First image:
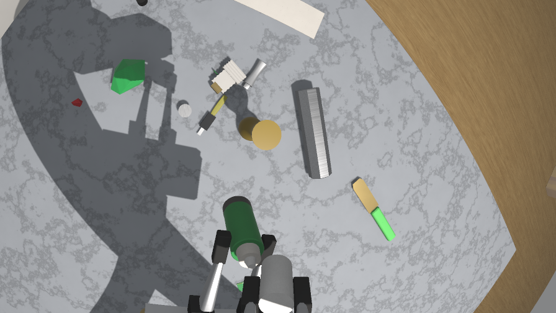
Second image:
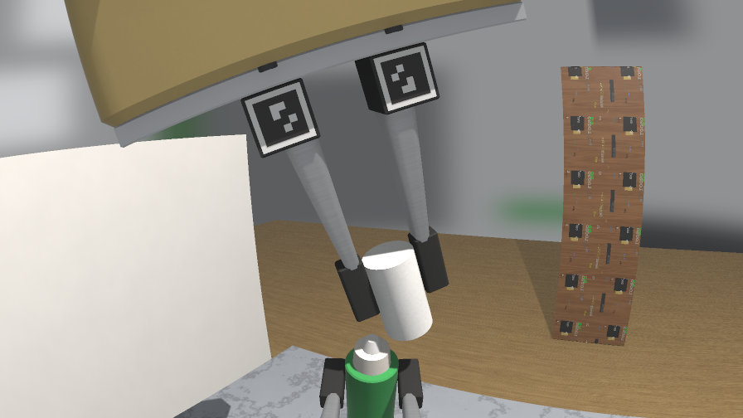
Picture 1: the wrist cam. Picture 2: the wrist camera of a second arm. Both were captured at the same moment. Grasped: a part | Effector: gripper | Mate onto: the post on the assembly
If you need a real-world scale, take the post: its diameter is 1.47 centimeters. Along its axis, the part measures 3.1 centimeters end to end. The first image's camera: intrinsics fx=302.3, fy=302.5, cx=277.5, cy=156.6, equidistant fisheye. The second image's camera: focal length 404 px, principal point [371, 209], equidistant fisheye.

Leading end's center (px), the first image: [276, 266]
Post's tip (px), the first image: [251, 266]
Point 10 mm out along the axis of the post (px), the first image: [255, 279]
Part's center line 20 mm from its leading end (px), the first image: [276, 289]
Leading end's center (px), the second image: [409, 325]
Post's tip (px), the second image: [372, 338]
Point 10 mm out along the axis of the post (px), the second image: [372, 318]
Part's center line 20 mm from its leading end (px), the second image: [396, 282]
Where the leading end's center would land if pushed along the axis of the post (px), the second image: [408, 330]
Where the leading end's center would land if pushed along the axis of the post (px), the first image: [275, 262]

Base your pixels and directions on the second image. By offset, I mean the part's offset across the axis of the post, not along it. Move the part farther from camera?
No

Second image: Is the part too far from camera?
Yes

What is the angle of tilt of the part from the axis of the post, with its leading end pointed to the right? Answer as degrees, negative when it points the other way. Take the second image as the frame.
17

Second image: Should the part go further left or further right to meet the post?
left

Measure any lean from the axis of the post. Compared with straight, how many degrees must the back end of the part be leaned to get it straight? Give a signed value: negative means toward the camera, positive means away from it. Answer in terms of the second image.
-3°

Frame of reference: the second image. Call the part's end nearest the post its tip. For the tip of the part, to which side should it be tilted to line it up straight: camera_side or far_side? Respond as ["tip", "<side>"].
["tip", "far_side"]

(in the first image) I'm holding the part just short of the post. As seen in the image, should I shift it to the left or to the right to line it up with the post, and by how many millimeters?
To the left, 14.0 mm
